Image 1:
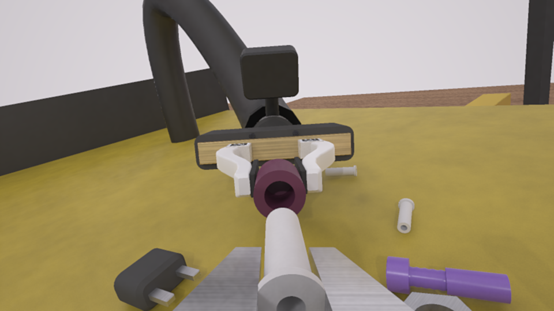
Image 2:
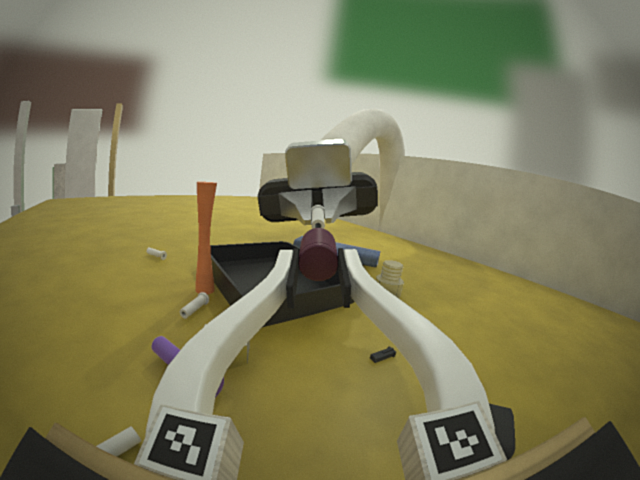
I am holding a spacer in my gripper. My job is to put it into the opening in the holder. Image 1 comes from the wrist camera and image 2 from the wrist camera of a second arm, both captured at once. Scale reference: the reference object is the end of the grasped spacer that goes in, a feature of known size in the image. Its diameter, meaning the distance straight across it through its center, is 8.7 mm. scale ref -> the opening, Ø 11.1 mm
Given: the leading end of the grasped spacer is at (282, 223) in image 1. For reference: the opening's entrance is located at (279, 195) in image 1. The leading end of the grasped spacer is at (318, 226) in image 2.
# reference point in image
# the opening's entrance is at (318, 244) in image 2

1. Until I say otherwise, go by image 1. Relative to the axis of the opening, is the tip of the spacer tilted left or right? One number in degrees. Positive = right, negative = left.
-0.1

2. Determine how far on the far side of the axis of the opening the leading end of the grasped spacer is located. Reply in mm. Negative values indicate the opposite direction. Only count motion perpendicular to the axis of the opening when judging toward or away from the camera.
-1.1

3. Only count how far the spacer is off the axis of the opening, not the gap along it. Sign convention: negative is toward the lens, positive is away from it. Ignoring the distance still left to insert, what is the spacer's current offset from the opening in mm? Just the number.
-1.1
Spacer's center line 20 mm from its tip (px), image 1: (286, 264)
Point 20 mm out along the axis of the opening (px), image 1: (281, 216)
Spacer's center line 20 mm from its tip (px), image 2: (318, 217)
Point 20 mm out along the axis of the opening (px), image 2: (318, 231)
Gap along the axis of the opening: 28.1 mm
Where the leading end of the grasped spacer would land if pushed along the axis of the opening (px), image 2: (318, 242)
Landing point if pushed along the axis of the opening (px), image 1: (279, 193)
